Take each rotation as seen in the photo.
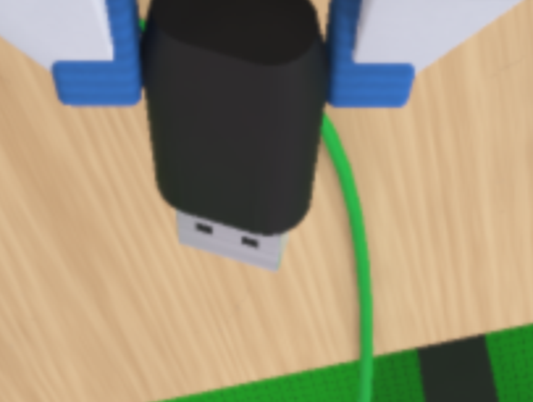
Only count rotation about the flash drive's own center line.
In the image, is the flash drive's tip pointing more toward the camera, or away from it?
away
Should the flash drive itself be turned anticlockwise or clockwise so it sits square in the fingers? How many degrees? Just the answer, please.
anticlockwise, 18 degrees
